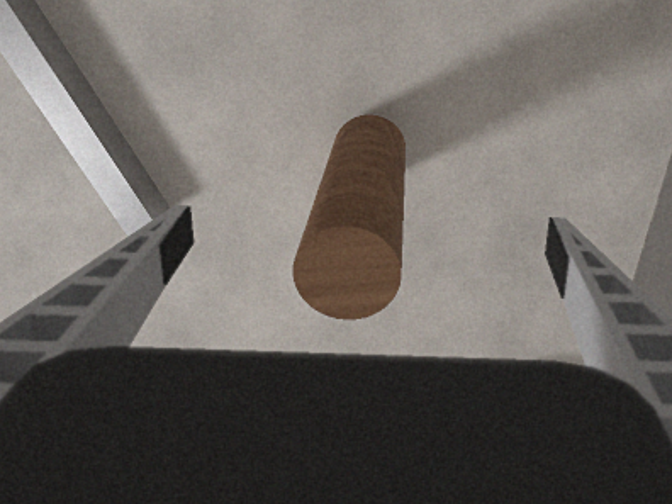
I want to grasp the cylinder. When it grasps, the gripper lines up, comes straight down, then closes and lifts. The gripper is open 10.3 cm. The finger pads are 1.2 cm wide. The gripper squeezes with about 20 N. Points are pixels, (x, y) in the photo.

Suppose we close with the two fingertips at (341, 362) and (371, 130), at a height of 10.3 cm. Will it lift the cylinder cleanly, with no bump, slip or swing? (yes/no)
yes
